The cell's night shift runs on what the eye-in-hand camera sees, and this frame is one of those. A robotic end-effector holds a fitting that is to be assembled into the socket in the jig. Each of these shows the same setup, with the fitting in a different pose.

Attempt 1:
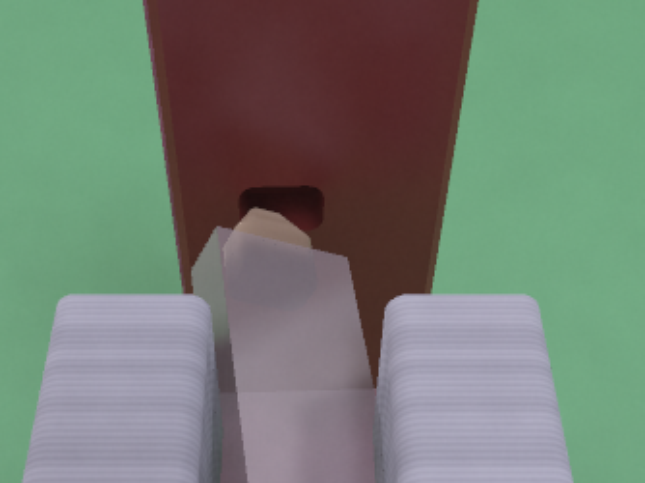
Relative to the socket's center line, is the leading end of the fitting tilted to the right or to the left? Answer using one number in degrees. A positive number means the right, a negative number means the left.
-5
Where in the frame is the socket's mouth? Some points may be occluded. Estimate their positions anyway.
x=281, y=209
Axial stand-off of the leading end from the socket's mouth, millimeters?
1.3 mm

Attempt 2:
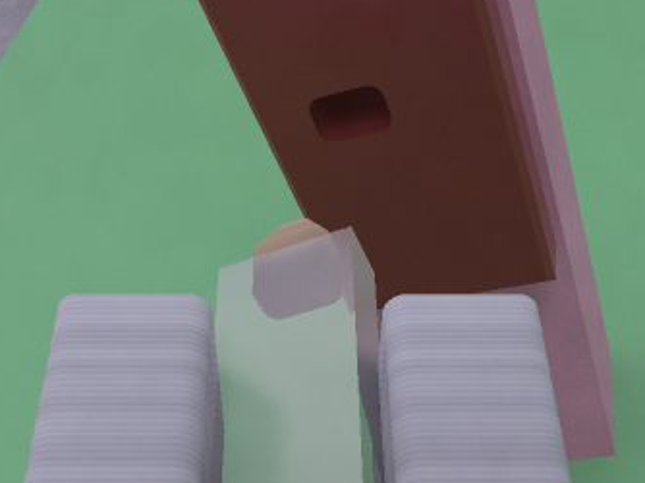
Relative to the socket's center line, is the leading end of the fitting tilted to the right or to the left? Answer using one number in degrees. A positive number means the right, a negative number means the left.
-8
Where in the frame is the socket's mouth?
x=350, y=114
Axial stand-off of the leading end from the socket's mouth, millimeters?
16.6 mm
